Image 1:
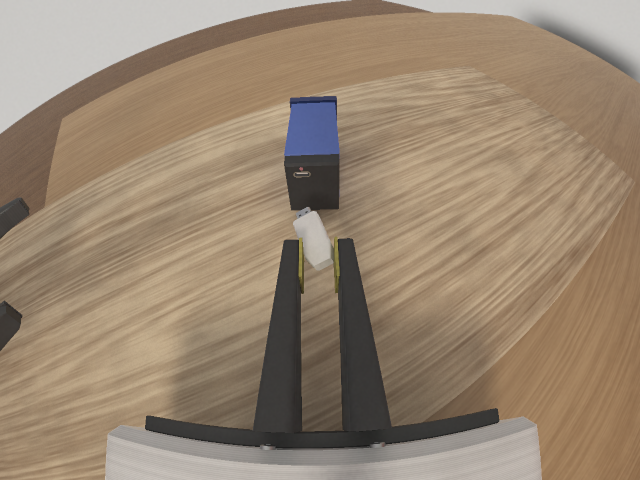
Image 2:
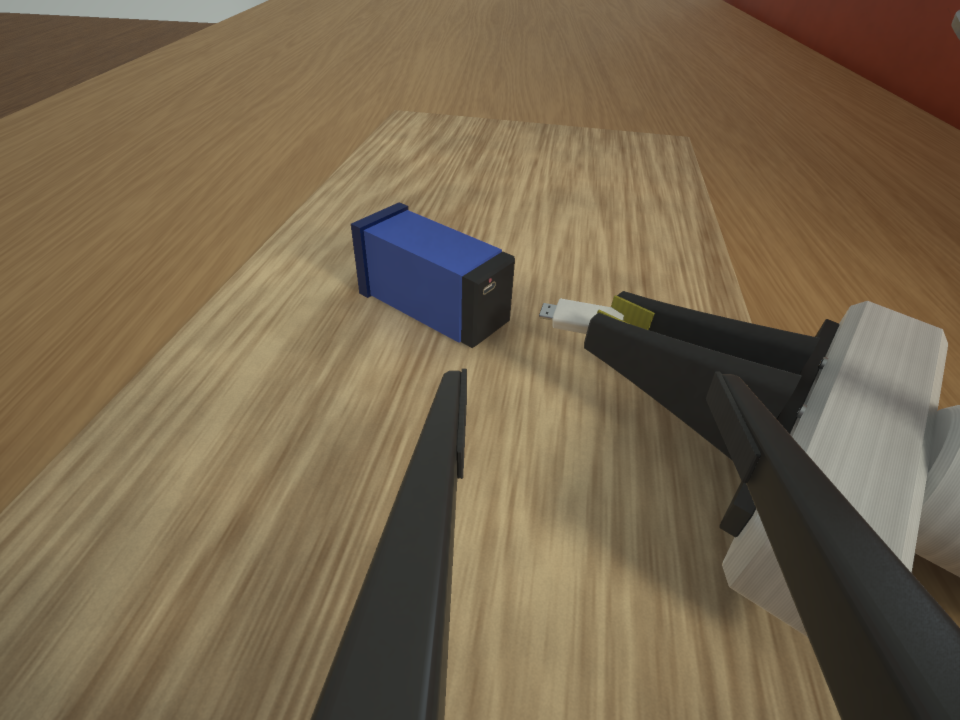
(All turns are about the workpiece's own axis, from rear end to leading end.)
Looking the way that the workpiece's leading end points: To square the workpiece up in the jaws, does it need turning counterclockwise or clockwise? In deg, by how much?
Clockwise, 22°

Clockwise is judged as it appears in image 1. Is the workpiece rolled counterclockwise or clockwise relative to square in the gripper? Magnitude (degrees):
Counterclockwise, 22°

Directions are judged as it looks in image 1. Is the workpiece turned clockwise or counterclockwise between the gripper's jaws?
Counterclockwise

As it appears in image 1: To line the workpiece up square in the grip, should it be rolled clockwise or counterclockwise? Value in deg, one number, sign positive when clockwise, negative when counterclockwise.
22
